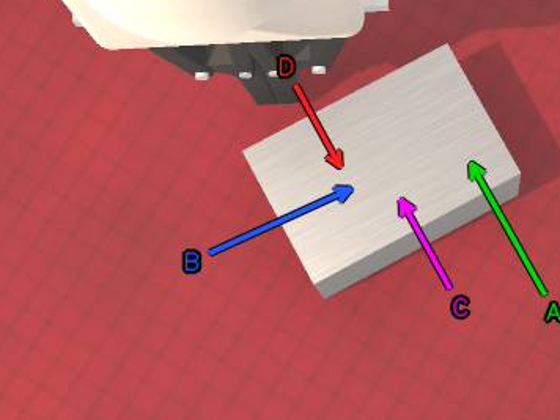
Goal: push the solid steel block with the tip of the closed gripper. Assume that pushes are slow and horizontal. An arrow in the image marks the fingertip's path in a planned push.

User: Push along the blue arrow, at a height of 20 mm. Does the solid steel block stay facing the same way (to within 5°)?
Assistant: Yes
